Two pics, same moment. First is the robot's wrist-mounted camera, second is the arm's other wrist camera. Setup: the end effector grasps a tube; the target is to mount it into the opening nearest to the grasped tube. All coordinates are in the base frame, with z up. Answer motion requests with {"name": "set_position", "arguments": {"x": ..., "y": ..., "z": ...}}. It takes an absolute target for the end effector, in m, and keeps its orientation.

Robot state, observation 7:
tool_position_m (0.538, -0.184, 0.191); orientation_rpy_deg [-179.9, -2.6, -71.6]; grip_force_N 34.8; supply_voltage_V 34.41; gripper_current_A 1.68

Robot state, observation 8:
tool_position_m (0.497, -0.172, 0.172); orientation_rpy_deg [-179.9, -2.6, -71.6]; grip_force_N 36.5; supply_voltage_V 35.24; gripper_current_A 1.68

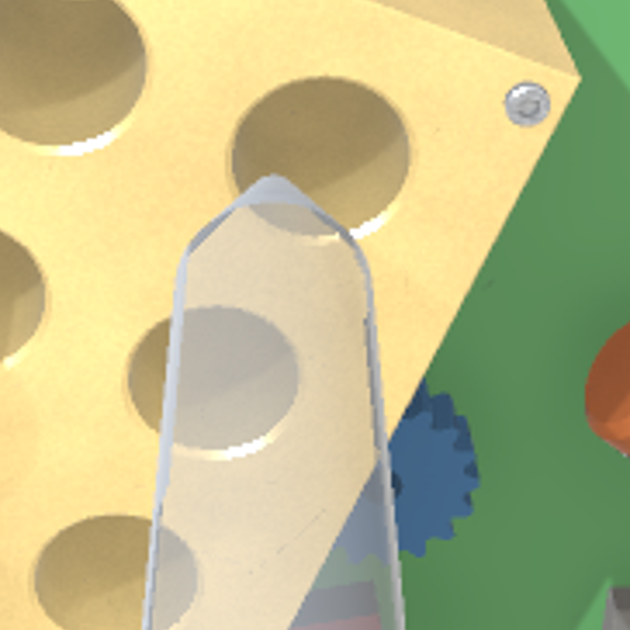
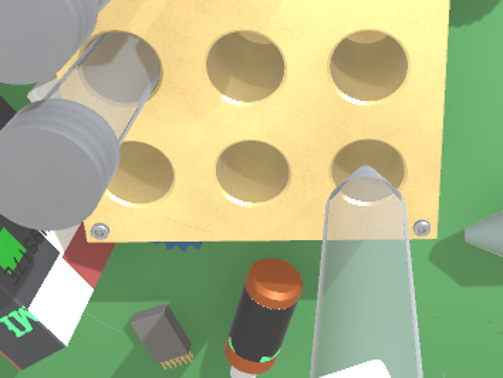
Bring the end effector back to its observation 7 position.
{"name": "set_position", "arguments": {"x": 0.538, "y": -0.184, "z": 0.191}}
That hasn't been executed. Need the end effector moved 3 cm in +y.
{"name": "set_position", "arguments": {"x": 0.497, "y": -0.142, "z": 0.172}}
